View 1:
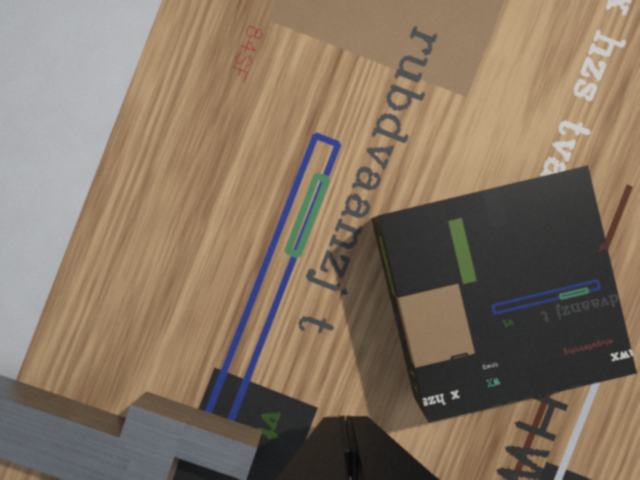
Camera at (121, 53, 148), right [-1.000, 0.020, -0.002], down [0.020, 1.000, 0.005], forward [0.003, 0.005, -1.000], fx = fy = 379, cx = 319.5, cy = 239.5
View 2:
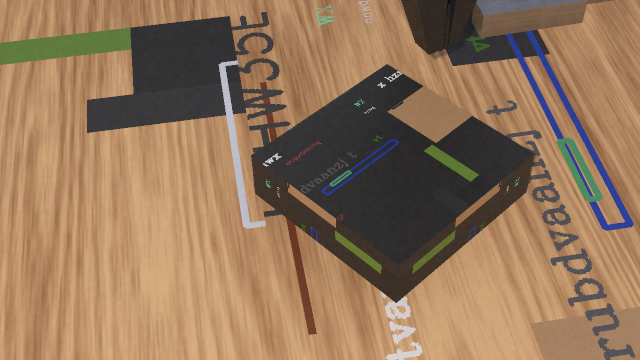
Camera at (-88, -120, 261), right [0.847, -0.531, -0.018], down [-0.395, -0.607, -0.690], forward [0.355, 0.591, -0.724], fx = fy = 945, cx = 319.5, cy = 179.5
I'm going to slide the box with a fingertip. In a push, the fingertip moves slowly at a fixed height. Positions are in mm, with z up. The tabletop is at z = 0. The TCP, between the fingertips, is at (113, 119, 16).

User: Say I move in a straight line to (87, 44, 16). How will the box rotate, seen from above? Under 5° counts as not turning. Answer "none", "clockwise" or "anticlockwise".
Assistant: clockwise

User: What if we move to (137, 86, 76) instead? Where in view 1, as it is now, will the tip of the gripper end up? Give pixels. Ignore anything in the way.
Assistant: (239, 416)

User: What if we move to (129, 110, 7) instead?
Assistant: (302, 393)

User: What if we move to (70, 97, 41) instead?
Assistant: (503, 391)

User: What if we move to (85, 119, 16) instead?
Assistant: (428, 426)

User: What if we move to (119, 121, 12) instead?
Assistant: (329, 429)
